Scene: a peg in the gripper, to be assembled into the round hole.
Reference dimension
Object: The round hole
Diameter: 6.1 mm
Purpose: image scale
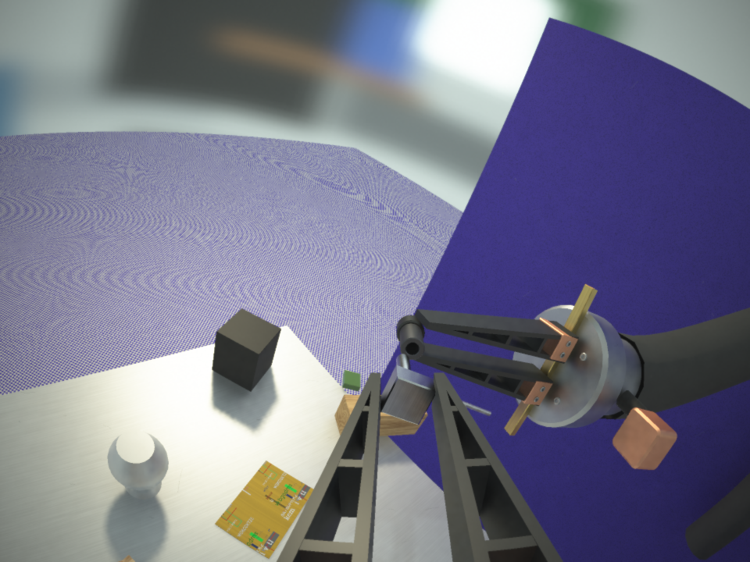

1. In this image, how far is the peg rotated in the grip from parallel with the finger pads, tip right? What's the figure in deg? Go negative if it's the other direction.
-2

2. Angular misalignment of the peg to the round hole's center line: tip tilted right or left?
Left

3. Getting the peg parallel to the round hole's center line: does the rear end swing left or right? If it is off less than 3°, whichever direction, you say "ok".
ok

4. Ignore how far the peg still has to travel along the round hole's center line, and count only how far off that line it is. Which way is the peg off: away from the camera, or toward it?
away

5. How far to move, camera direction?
2 mm toward the camera.

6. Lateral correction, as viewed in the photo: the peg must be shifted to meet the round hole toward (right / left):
Right

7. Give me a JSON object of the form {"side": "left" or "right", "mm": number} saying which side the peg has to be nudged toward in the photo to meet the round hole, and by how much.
{"side": "right", "mm": 5}
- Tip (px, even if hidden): (402, 359)
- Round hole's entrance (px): (412, 349)
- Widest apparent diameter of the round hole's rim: 13 px
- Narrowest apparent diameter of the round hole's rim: 12 px
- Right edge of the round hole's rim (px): (419, 348)
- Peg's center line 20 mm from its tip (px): (405, 380)
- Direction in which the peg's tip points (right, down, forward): [0.02, -0.22, 0.97]
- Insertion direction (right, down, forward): [0.05, -0.24, 0.97]
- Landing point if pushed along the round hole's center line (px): (402, 353)
